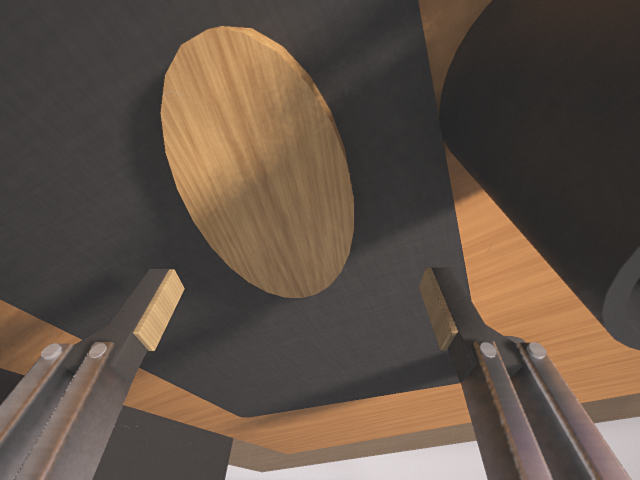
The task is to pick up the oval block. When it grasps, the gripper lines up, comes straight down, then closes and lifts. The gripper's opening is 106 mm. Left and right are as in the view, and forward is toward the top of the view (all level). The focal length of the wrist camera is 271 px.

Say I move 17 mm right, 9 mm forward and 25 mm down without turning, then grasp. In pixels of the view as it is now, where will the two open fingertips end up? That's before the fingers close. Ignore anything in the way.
(228, 226) and (446, 225)

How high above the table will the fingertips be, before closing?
7 mm

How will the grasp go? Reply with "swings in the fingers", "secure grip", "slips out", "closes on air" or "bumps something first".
bumps something first
